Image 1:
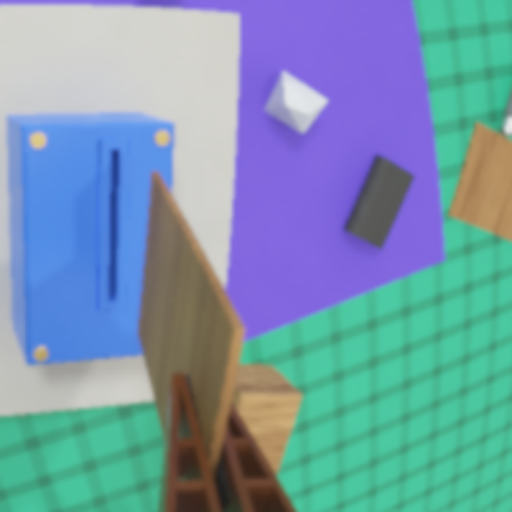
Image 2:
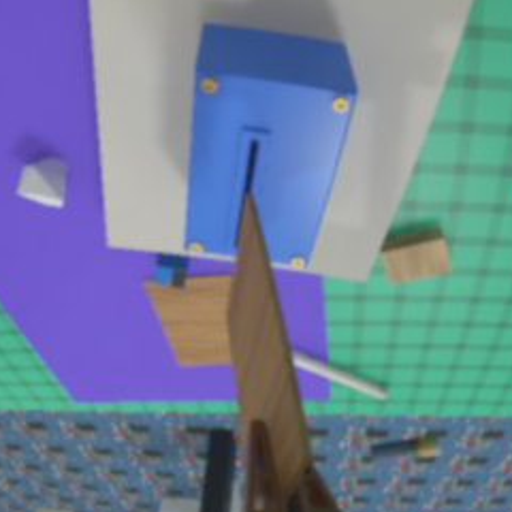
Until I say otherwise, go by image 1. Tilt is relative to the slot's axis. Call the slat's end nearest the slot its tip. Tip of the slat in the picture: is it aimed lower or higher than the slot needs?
higher

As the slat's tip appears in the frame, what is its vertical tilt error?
Tip tilted up

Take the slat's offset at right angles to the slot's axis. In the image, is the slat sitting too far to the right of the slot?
Yes

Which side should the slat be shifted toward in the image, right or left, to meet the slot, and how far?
Left, 1.5 mm

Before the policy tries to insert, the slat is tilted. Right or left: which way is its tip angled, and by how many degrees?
Right, 9 degrees

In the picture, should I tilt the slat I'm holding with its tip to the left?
Yes

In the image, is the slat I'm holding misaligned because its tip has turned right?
Yes
